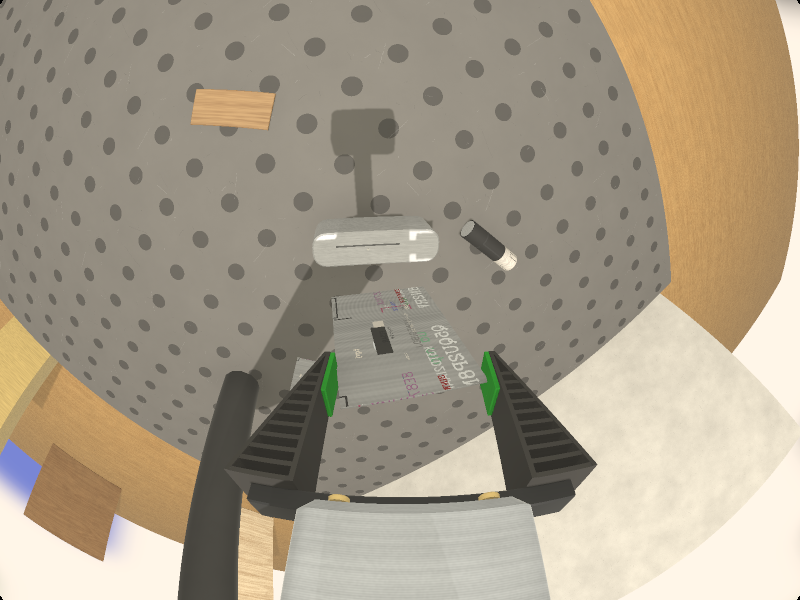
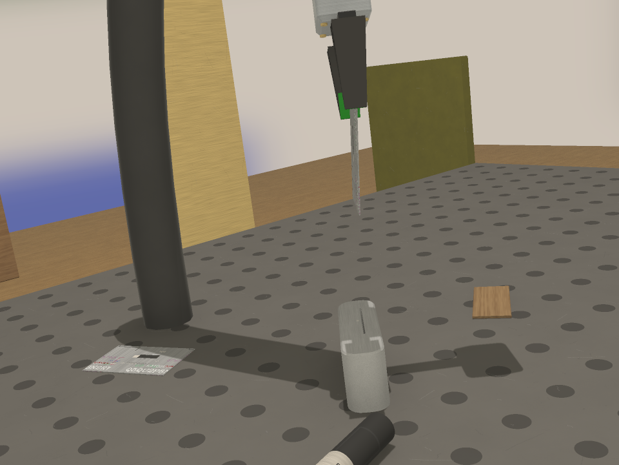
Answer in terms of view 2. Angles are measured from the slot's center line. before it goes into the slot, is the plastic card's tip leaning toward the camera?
no
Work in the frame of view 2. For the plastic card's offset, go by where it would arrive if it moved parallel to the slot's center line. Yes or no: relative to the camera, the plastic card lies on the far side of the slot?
Yes
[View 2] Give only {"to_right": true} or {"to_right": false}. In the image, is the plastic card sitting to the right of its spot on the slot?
{"to_right": true}
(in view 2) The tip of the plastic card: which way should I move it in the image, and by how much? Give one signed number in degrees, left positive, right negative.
-4°
